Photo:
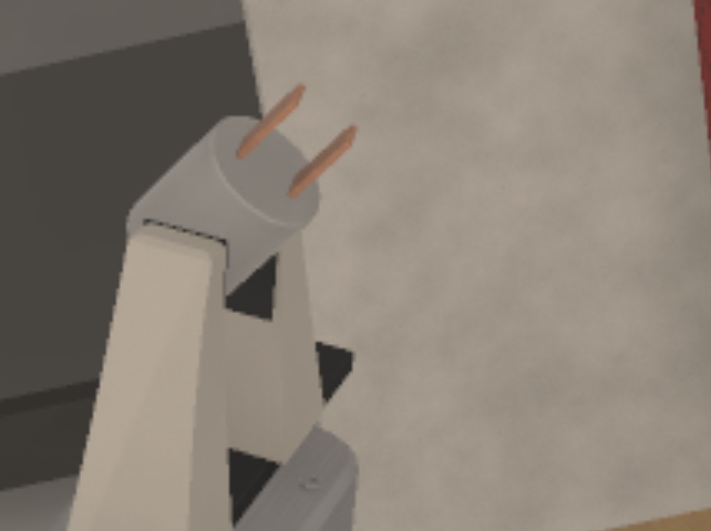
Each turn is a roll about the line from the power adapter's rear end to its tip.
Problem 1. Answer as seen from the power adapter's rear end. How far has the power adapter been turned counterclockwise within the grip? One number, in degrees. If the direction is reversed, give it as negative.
-13

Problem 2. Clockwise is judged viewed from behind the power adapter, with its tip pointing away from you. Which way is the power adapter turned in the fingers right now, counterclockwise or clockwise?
clockwise

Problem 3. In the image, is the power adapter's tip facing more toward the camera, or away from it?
toward

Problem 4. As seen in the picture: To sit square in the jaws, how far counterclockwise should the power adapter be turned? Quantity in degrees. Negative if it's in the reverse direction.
-13
